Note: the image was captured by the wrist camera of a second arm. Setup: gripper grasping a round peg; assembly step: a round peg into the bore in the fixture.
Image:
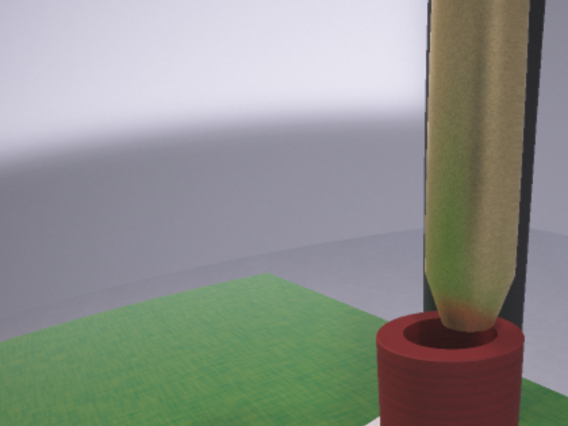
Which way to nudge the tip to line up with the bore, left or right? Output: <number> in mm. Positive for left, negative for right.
4.5
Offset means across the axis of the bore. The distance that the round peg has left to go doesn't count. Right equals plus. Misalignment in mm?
4.5 mm
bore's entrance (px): (450, 332)
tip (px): (468, 322)
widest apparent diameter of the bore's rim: 94 px
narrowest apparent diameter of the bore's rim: 31 px
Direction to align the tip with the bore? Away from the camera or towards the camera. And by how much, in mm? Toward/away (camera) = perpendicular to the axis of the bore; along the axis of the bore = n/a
towards, 0.8 mm
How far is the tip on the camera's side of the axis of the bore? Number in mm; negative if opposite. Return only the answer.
-0.8
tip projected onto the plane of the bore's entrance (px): (467, 331)
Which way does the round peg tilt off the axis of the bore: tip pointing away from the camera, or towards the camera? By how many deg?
away, 0.6°
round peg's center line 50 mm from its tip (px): (475, 124)
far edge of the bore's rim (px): (451, 317)
